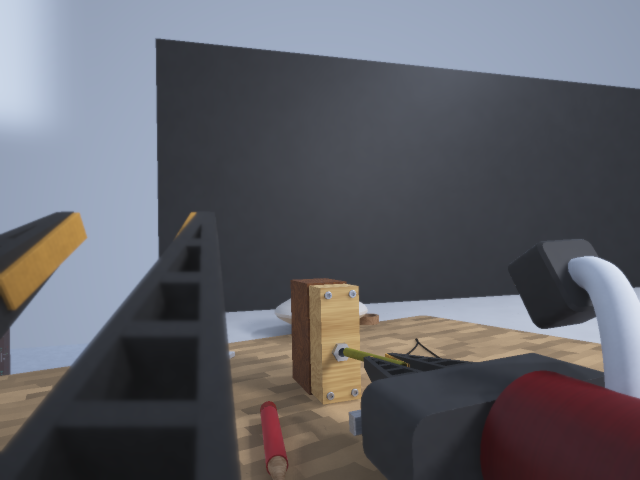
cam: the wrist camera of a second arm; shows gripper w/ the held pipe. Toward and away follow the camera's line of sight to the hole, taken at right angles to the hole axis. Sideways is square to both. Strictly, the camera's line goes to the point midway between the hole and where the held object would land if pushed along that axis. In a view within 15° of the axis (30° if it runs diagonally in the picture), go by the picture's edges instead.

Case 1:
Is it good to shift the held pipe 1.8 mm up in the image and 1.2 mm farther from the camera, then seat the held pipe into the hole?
Not yet. That move goes the wrong way. Swing the held pipe's back end 8° down in the image and 6° closer to the camera, pivoting on its leading end. Move the held pipe 1.8 mm down in the image and 1.2 mm farther from the camera. Then push it straight in.
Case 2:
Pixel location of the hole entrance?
(342, 352)
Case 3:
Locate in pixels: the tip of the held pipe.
(346, 352)
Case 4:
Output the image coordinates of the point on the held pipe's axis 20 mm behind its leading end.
(363, 356)
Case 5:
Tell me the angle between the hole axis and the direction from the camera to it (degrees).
26°
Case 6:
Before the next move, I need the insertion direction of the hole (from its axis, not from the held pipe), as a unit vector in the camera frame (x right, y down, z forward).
[-0.33, 0.03, 0.94]
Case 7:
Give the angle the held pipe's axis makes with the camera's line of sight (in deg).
34°
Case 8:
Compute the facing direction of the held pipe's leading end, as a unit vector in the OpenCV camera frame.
[-0.48, 0.09, 0.87]
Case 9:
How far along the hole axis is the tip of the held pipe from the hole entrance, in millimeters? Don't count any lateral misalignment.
8.3 mm
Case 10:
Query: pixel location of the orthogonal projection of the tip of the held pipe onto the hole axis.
(347, 355)
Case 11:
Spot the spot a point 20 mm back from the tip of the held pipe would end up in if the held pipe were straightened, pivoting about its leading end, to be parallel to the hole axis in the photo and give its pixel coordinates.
(358, 358)
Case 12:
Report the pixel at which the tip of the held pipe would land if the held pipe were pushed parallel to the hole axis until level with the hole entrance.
(342, 349)
